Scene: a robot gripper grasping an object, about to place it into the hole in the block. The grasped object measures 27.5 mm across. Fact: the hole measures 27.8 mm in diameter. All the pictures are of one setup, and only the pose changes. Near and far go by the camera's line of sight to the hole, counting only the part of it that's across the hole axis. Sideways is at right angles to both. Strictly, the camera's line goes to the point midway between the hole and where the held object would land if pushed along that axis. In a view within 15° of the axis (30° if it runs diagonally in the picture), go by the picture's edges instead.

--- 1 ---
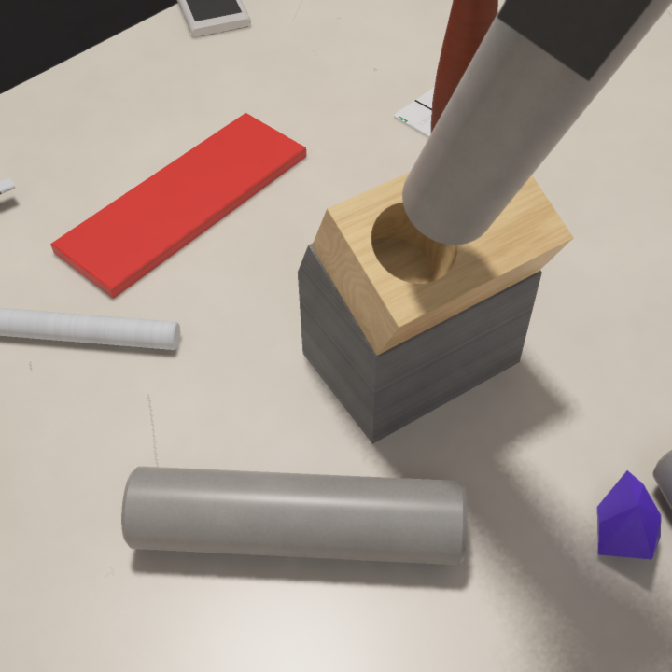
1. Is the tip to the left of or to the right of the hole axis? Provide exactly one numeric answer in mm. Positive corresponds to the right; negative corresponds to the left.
2
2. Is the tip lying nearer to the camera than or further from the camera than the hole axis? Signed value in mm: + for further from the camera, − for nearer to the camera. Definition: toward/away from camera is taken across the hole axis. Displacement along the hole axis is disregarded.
3
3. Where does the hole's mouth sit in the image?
(414,242)
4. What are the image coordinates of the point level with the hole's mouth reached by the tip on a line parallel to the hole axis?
(424,236)

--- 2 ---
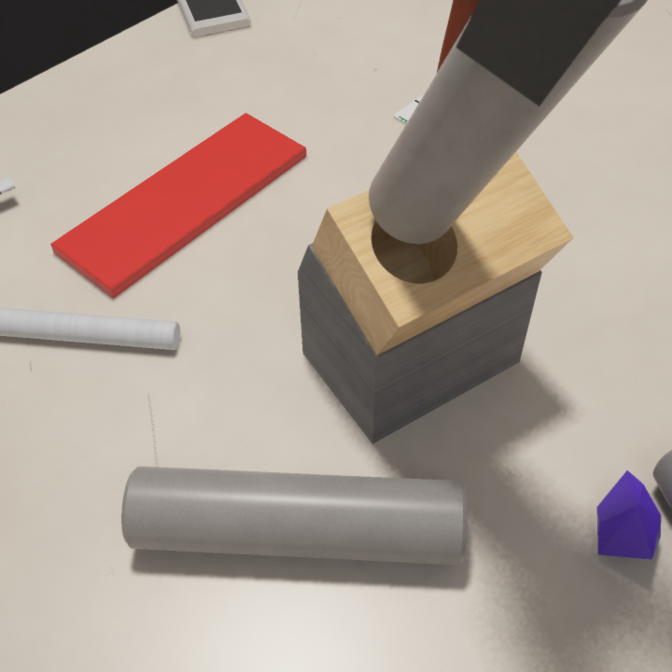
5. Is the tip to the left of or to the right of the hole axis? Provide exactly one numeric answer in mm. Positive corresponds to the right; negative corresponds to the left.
-7
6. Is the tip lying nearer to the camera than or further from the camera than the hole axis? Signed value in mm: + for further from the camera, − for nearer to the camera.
7
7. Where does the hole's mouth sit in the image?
(414,242)
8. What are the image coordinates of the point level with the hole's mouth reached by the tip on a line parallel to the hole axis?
(404,214)

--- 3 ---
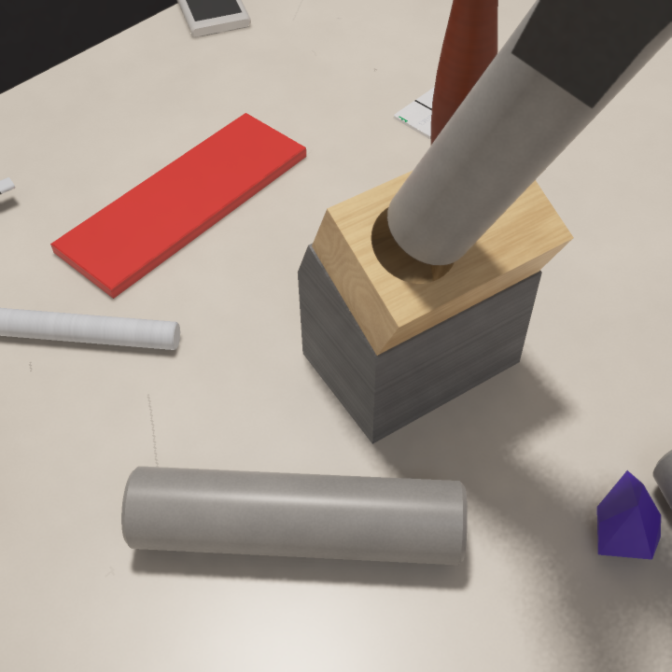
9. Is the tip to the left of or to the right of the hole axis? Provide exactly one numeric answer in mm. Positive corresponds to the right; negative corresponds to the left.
1
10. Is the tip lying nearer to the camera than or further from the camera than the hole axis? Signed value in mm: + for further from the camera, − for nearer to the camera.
3
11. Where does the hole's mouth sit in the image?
(414,242)
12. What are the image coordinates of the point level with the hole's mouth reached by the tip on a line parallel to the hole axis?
(421,236)

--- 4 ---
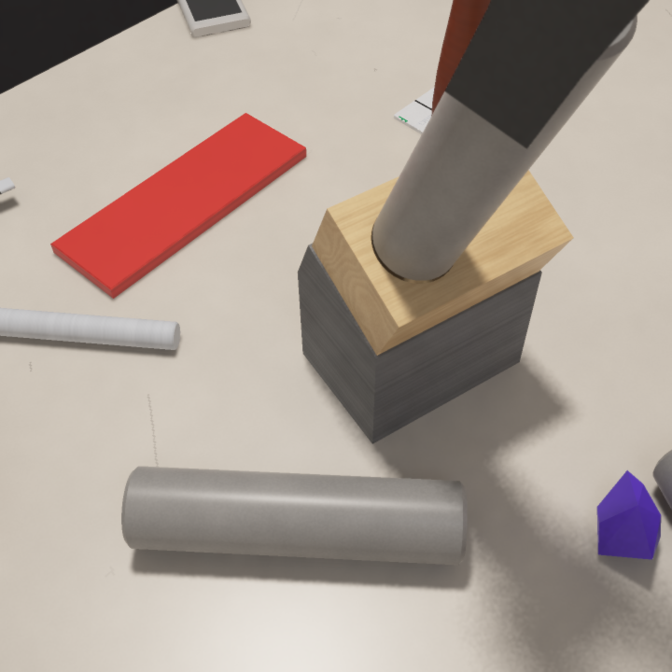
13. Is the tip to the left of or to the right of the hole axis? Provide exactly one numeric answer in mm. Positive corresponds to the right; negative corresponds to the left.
0
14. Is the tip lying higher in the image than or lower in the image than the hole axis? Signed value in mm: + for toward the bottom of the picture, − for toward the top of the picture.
0
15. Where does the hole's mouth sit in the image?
(414,242)
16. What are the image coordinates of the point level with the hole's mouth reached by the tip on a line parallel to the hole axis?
(414,241)

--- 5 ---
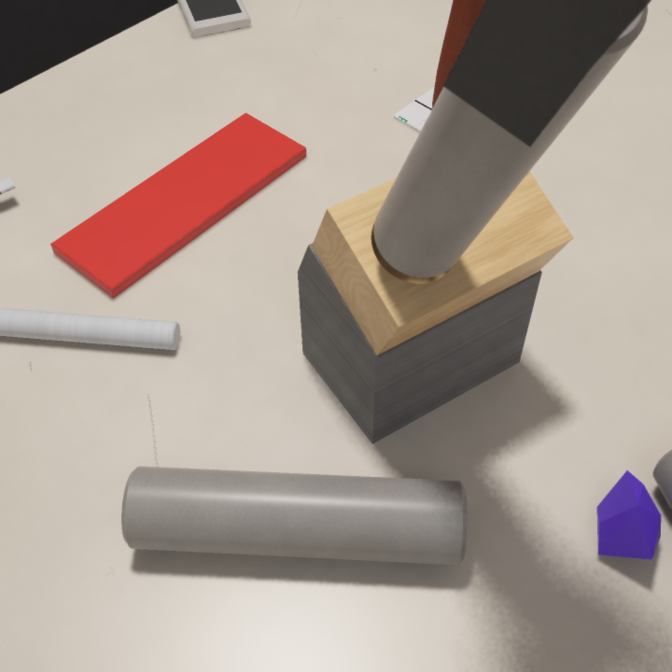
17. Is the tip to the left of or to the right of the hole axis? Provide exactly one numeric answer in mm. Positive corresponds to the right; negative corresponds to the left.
-2
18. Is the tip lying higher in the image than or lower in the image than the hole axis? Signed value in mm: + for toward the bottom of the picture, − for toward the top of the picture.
3
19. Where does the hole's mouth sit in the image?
(414,242)
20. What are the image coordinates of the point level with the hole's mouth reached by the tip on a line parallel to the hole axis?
(408,249)

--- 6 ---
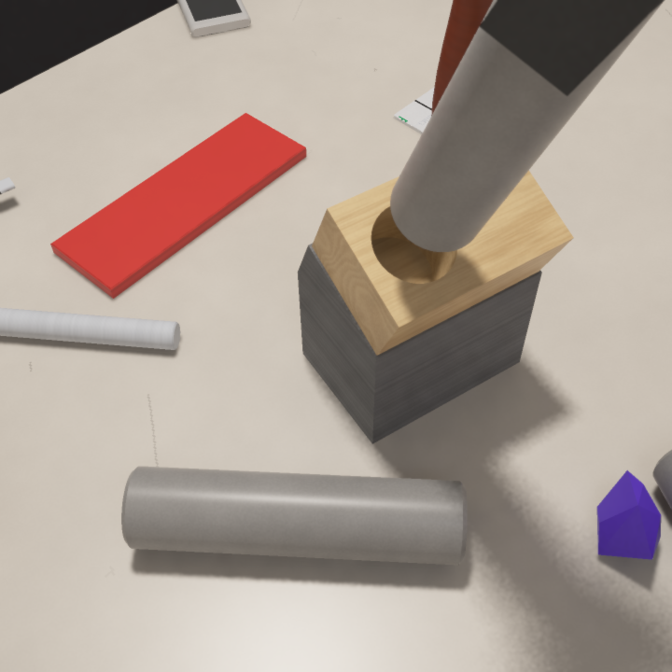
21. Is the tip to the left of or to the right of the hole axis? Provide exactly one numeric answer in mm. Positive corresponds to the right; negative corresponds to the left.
0
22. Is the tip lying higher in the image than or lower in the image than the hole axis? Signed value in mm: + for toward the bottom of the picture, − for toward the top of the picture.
0
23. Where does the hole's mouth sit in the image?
(414,242)
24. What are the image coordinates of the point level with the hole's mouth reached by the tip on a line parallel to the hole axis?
(414,241)

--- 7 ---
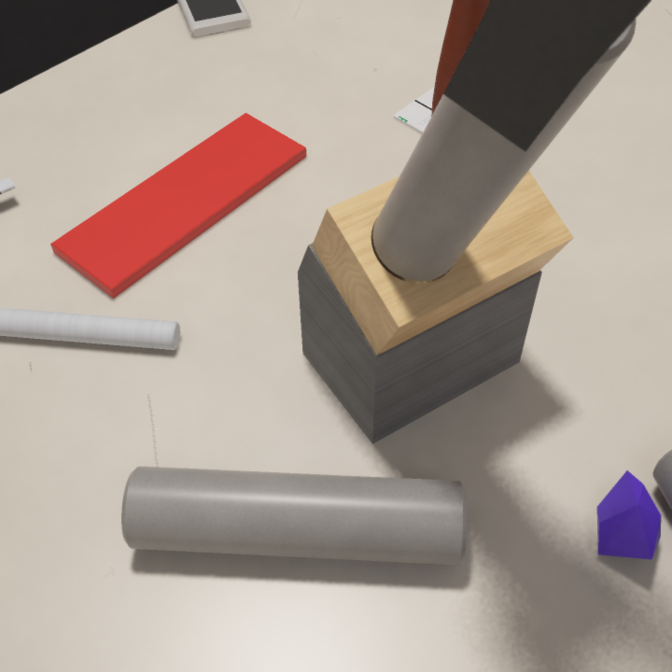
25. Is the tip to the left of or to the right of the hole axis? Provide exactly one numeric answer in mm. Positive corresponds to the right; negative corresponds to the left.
0
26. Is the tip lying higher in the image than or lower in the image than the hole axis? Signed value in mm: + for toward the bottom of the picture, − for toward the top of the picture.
0
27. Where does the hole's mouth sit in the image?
(414,242)
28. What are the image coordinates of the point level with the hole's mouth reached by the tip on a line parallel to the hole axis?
(414,242)

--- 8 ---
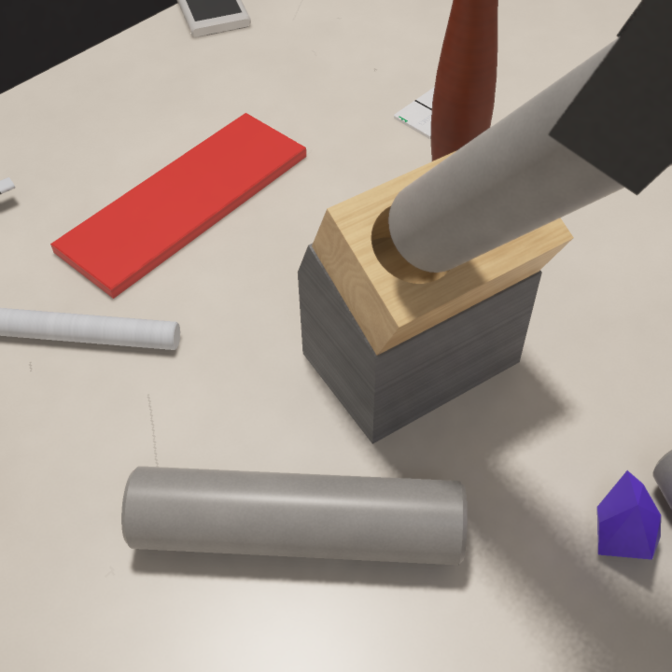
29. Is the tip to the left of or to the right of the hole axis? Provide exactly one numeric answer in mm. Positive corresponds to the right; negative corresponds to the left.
0
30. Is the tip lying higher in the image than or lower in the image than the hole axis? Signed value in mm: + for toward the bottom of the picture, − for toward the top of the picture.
2
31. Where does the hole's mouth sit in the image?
(414,242)
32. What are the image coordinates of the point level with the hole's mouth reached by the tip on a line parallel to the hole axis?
(415,247)
